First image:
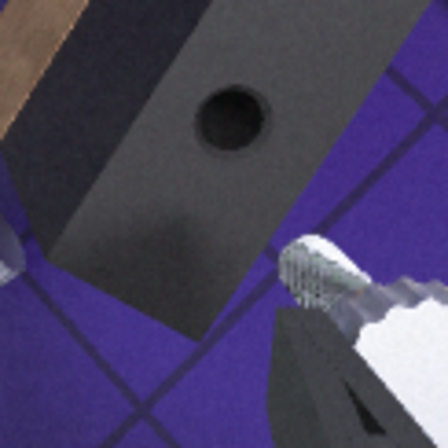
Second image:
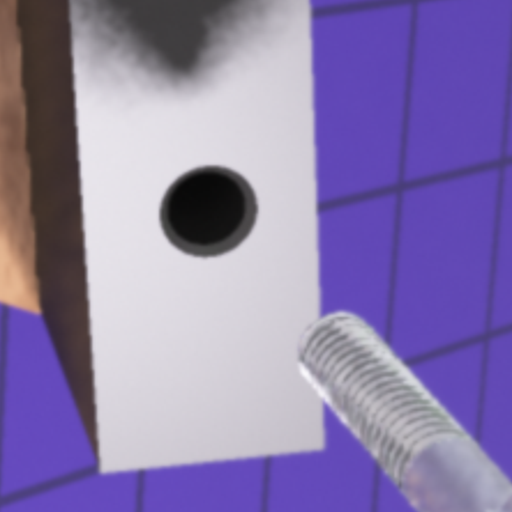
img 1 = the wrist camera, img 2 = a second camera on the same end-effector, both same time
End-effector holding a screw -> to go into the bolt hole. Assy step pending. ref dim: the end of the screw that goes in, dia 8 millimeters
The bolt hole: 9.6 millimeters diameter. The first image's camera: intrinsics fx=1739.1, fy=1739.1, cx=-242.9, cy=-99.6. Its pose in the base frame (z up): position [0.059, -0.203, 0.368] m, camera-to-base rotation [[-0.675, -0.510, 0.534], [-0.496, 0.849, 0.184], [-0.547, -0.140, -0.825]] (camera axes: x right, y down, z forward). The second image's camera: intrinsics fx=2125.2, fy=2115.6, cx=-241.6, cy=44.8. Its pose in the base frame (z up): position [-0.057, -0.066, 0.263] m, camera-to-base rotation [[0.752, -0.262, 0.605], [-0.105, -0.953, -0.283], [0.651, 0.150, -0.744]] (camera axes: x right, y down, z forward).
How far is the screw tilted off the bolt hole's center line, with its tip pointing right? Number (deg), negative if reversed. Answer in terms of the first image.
4.1

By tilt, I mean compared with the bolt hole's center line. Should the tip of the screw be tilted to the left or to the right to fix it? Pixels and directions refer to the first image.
The tip should be tilted to the left.

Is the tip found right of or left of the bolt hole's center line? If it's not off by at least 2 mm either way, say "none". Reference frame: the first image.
left

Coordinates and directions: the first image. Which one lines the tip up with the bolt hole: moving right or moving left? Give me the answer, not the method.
right

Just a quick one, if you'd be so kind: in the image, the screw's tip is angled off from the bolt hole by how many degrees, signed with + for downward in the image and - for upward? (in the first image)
+9.1°

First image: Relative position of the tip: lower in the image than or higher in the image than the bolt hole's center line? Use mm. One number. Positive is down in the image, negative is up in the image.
1.9

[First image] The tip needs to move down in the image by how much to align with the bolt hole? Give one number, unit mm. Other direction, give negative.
-1.9
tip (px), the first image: (309, 266)
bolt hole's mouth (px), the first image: (233, 123)
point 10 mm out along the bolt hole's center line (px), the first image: (252, 147)
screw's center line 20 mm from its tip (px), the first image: (354, 314)
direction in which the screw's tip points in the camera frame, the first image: [0.07, -0.06, 1.00]
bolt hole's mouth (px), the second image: (208, 211)
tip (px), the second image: (333, 346)
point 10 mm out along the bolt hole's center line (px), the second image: (228, 242)
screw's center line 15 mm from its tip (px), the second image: (402, 425)
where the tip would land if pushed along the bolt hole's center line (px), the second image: (223, 184)
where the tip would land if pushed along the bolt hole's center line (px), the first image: (210, 135)

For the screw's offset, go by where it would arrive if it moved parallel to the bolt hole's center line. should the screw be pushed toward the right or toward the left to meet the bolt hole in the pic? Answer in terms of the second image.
toward the left

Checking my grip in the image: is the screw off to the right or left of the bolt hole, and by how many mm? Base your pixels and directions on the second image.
Right, 1.5 mm
